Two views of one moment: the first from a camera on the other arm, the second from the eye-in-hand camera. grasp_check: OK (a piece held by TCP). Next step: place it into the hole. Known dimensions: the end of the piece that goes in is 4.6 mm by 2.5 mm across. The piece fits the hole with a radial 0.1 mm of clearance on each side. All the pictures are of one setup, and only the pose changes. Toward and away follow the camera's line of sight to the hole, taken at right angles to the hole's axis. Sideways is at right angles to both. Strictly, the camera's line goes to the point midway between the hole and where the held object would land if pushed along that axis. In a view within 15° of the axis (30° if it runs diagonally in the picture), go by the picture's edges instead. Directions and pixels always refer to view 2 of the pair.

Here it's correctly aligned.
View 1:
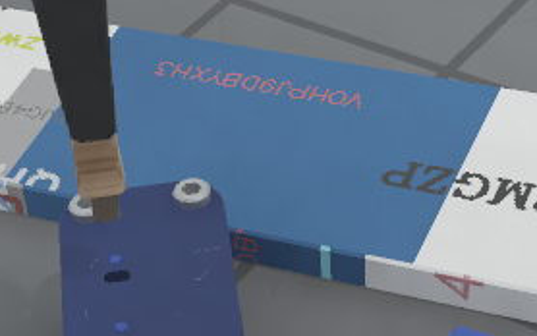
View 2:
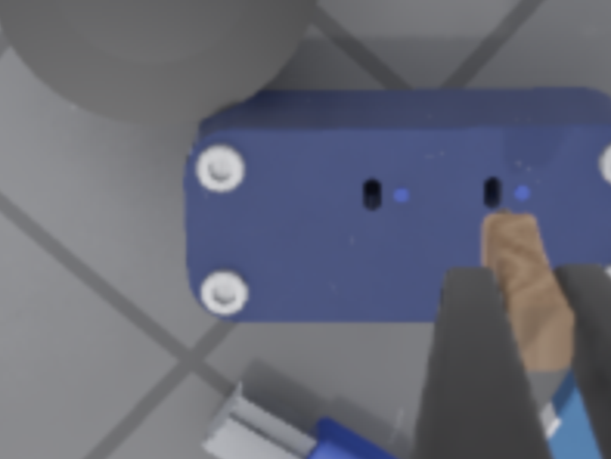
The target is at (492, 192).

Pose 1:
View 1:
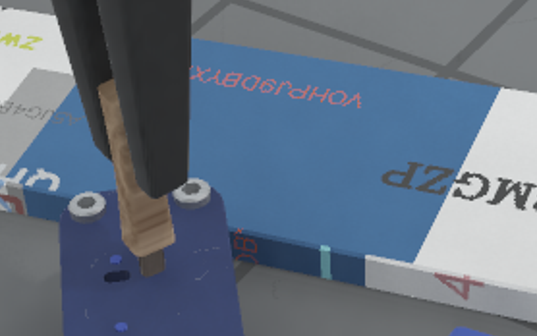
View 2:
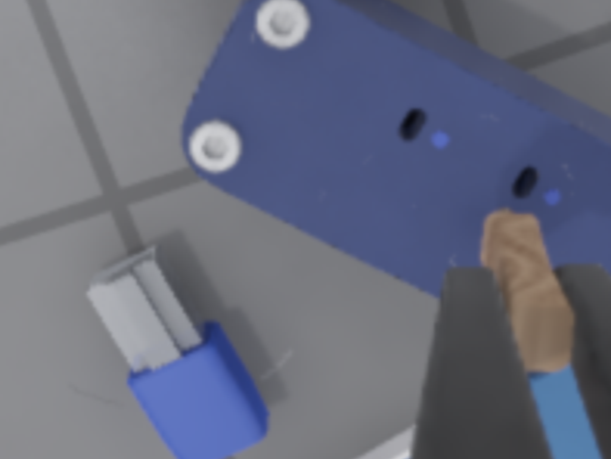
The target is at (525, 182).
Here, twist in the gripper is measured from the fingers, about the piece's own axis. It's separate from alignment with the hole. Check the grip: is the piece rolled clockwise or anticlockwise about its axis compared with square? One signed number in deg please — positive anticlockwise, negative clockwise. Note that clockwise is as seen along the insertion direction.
-4.4
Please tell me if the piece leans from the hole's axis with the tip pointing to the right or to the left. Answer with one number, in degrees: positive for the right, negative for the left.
0.1
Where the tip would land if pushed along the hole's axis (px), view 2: (503, 222)

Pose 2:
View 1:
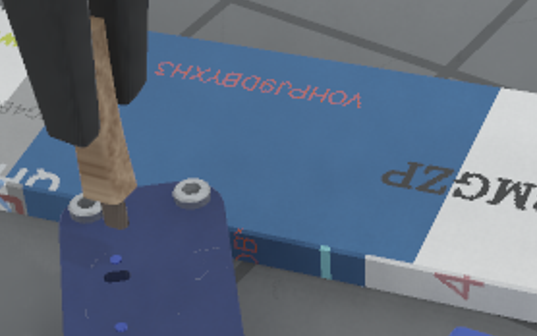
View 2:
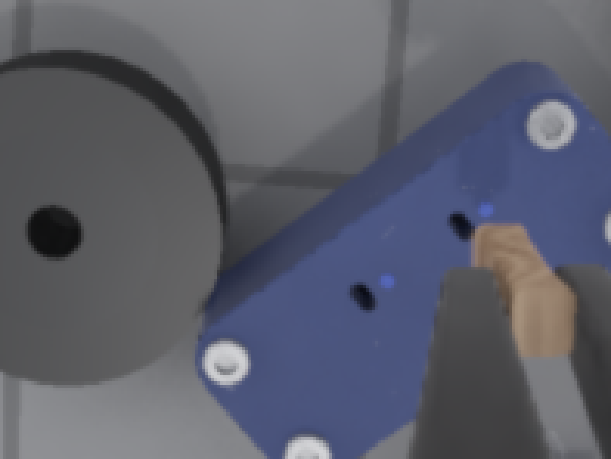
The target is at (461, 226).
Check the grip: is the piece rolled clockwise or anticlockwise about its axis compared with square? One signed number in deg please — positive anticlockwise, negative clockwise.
0.2
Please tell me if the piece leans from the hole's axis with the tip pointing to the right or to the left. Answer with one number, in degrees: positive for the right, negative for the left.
-3.1
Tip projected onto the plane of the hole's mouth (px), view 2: (483, 221)

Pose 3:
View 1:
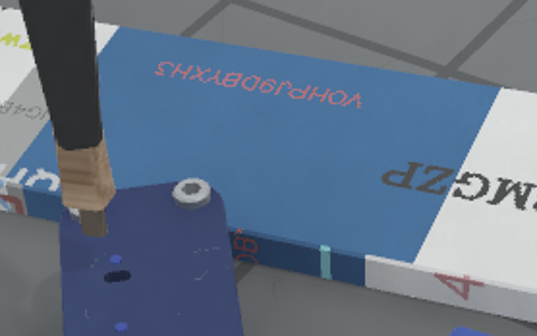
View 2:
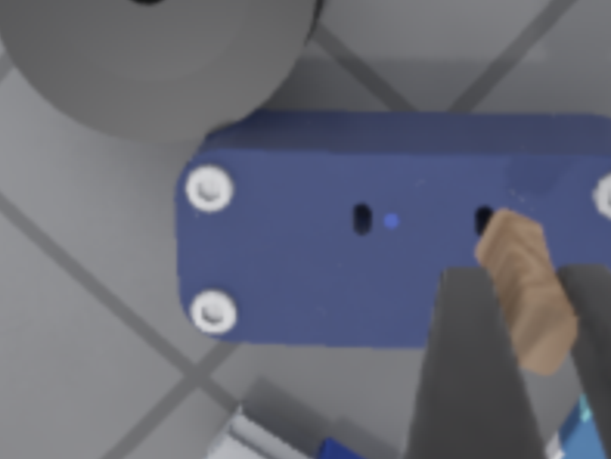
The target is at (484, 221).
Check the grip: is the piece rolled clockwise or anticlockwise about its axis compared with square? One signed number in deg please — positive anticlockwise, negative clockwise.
-25.5
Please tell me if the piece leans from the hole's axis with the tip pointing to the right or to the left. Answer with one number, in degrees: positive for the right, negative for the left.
-5.7
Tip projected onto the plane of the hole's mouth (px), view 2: (502, 204)

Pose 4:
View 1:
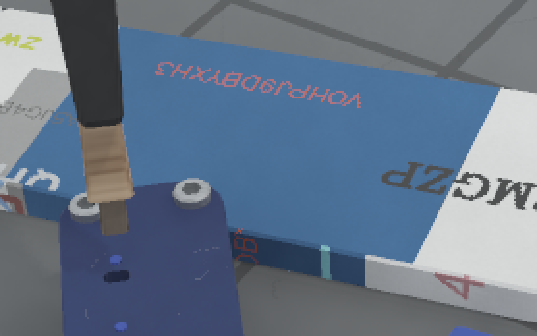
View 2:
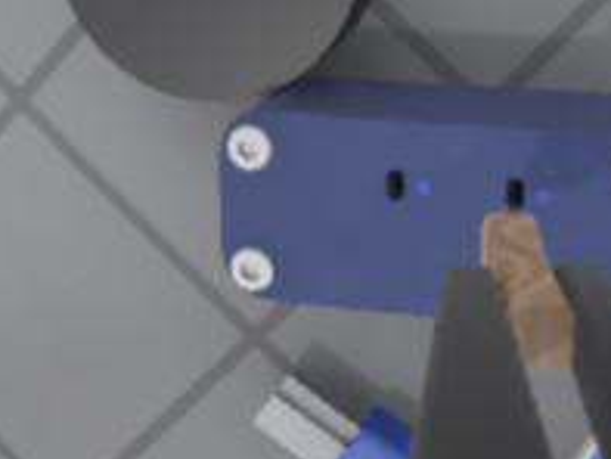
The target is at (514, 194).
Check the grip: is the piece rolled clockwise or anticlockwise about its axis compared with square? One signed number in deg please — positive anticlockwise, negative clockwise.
0.0
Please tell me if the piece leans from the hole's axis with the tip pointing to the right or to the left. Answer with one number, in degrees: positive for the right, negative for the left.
-14.2
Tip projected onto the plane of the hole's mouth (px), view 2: (514, 201)

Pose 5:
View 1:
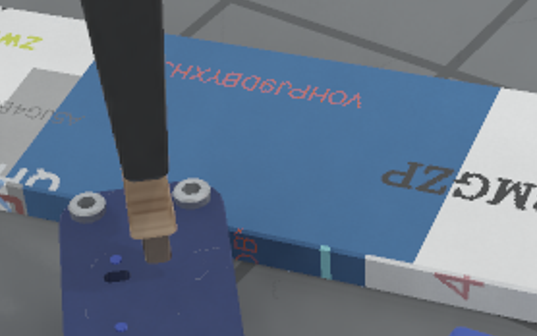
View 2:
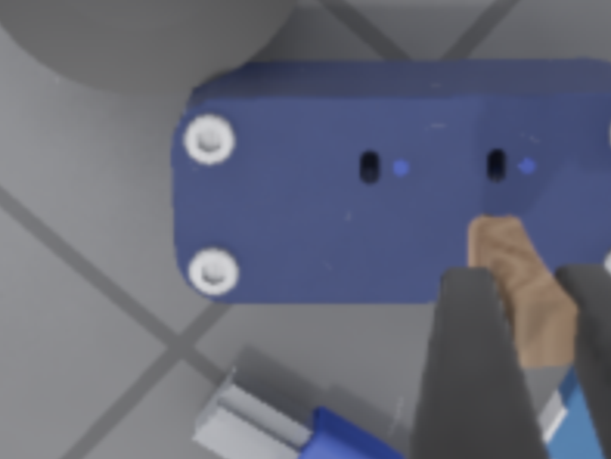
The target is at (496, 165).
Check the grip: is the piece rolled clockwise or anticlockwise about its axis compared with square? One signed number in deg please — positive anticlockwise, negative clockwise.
0.0
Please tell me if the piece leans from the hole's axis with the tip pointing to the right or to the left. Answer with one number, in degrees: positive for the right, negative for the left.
-4.5
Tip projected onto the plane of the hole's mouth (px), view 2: (482, 218)
